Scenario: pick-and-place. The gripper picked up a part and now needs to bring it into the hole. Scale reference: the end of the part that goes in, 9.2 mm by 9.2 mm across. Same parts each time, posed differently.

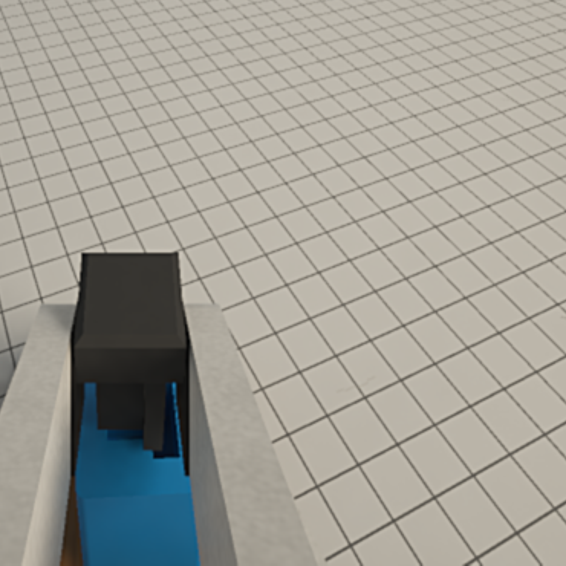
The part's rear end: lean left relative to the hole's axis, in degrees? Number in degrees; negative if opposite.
-0.3
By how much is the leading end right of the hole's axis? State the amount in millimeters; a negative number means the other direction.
-2
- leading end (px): [129, 415]
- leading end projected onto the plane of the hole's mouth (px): [129, 420]
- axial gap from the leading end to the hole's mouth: 1 mm

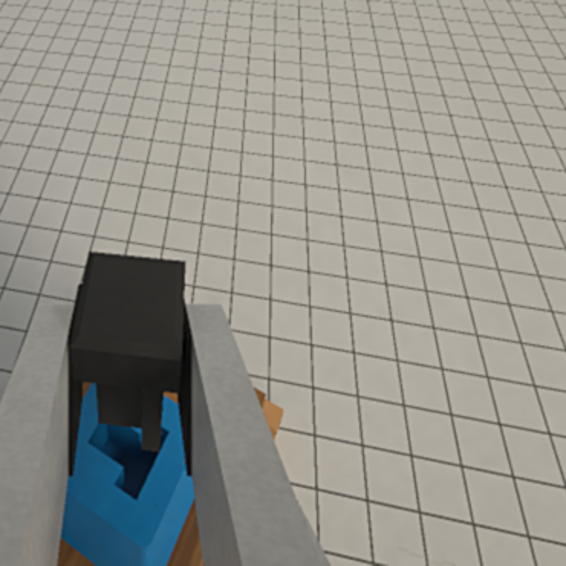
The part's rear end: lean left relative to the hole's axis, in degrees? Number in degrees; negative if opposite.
-1.4
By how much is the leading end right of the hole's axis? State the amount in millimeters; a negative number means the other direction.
1
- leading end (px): [131, 412]
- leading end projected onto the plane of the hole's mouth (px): [132, 441]
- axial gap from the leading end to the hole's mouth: 10 mm

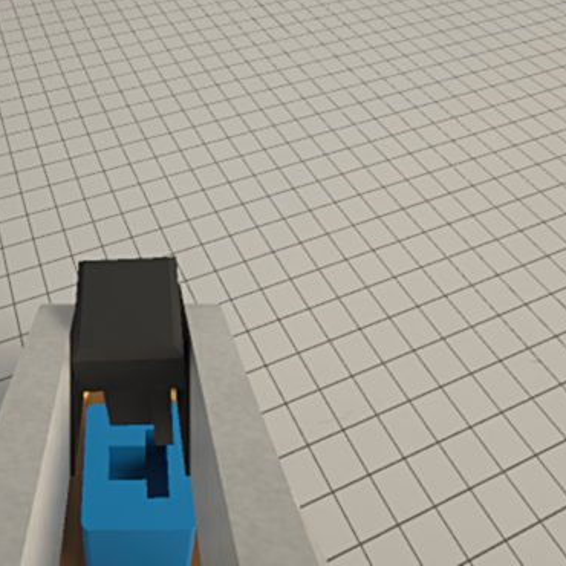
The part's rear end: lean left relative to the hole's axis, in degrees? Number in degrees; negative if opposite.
4.0
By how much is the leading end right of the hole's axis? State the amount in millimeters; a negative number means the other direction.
0
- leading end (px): [141, 410]
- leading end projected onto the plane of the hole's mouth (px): [139, 483]
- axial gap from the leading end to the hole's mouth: 26 mm

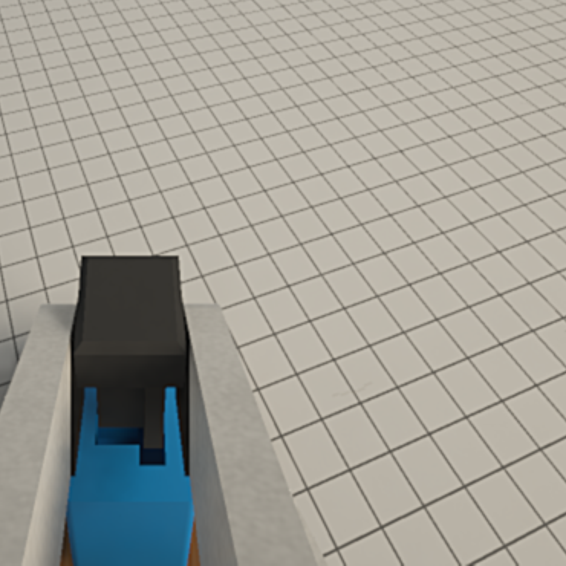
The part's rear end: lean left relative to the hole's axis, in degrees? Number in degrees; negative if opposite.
0.0
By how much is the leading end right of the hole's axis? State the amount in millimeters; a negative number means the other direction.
0
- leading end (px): [130, 412]
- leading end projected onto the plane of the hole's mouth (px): [130, 426]
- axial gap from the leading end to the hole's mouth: 4 mm

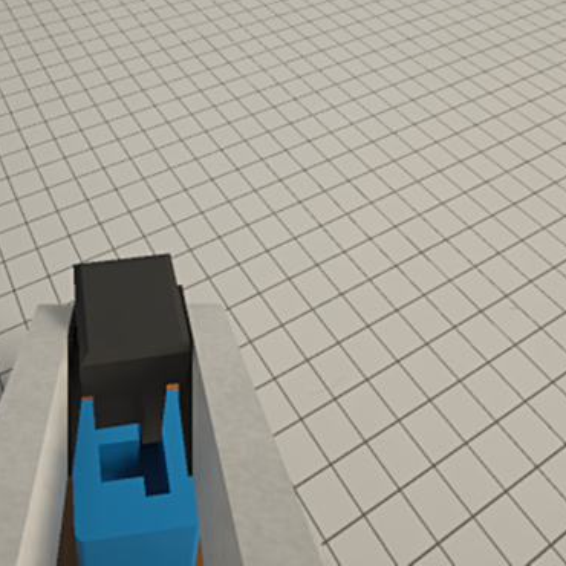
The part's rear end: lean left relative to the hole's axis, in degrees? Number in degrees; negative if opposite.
-1.5
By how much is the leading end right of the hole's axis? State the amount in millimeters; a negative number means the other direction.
-1
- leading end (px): [124, 410]
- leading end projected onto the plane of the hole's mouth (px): [124, 450]
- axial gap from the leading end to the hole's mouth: 13 mm

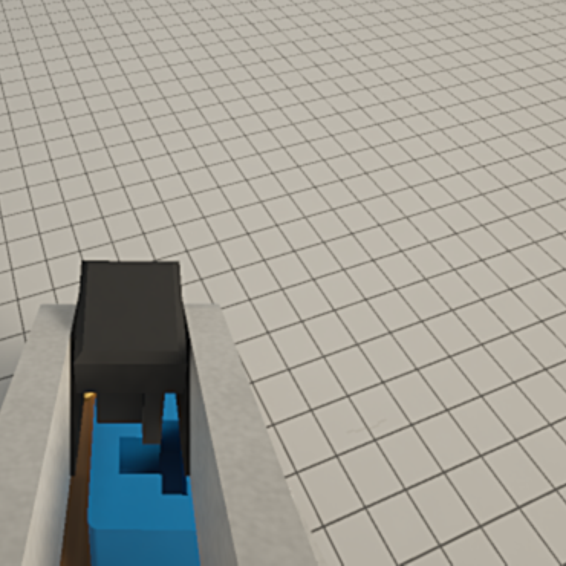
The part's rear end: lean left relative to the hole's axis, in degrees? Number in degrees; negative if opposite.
-0.8
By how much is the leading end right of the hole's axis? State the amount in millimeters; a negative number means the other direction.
-4
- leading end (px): [128, 408]
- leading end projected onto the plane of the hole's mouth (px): [128, 447]
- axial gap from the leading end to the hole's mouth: 11 mm
